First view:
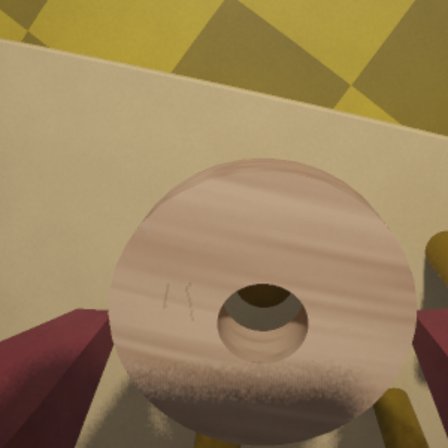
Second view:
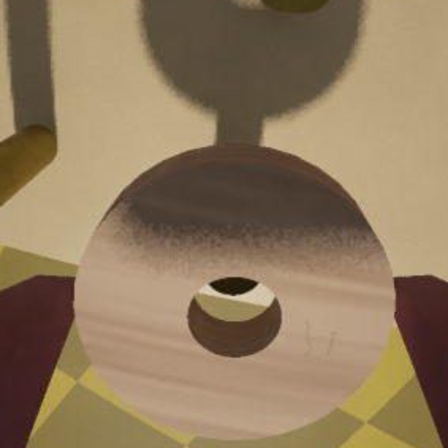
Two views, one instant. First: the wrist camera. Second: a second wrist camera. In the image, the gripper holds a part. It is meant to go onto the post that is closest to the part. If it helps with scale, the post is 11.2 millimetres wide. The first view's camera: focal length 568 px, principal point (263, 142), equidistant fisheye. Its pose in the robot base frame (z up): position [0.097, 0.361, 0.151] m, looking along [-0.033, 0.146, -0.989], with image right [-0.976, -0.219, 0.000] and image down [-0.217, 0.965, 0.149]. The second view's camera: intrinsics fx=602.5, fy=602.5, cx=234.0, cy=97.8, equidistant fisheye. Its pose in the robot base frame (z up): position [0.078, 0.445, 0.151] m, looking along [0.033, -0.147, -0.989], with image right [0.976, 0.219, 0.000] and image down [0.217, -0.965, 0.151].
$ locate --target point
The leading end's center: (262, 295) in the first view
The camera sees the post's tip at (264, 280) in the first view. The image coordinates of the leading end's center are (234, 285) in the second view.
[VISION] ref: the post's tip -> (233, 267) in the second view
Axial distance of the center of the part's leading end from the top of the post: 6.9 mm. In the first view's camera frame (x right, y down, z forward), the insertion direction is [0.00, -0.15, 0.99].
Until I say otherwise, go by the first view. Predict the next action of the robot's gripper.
It's lined up and straight, so push it straight on.
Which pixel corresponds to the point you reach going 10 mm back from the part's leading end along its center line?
(262, 321)
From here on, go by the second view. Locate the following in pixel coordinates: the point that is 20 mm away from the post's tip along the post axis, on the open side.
(232, 324)
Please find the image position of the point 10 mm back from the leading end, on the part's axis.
(234, 314)
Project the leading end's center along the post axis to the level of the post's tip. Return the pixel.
(234, 268)
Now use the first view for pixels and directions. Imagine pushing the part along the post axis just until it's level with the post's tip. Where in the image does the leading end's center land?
(262, 280)
